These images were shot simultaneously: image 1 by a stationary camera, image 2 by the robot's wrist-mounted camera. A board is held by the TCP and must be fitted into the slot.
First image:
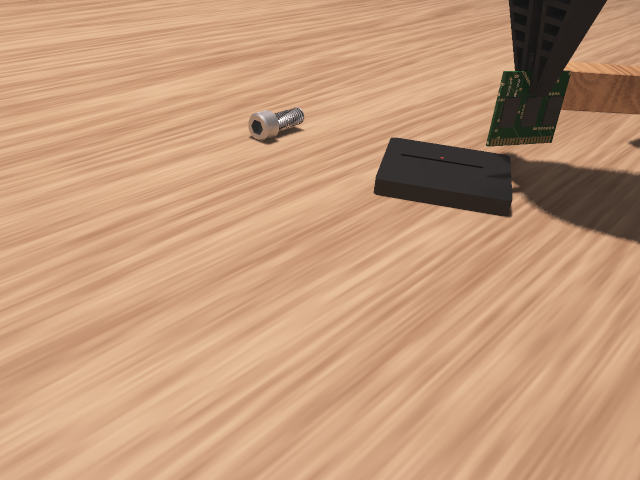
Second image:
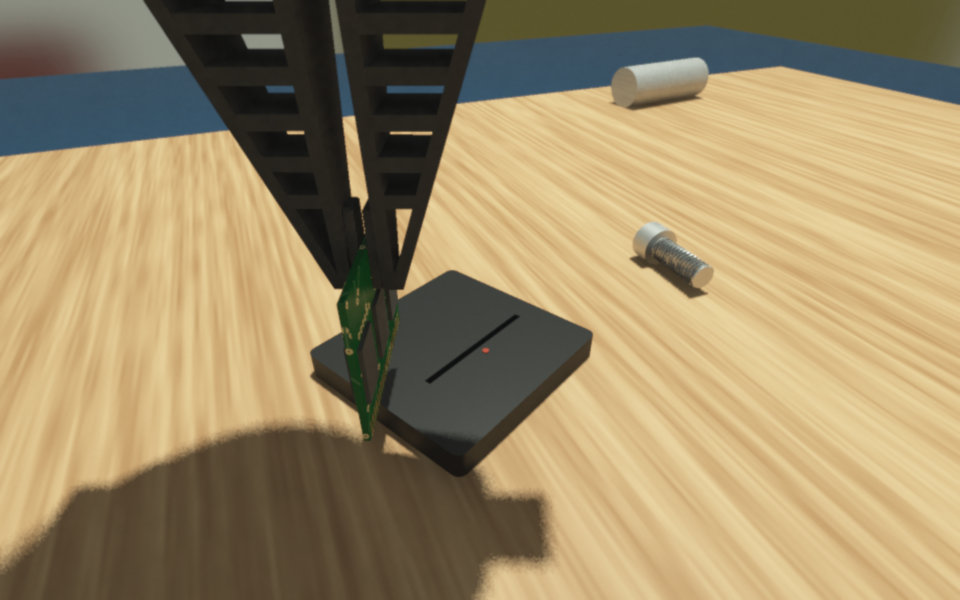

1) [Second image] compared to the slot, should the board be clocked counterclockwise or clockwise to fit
clockwise
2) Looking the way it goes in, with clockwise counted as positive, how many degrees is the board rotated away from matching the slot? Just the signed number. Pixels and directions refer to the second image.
-39
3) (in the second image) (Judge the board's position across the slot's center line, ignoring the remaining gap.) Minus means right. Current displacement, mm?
25.7 mm
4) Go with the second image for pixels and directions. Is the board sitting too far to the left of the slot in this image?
Yes
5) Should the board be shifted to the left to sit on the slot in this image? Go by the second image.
No
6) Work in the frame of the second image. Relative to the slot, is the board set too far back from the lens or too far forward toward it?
Too far forward toward the lens, 26.3 mm.
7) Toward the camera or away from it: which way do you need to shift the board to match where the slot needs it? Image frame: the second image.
Away
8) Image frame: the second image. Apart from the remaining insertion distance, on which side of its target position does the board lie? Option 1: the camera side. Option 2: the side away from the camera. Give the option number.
1
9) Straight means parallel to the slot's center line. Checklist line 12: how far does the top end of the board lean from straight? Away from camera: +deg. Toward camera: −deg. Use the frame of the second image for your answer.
-2°
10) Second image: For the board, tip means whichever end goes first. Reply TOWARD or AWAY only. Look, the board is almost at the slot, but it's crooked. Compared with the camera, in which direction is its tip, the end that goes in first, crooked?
AWAY
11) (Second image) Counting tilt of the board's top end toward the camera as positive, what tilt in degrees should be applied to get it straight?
-2°
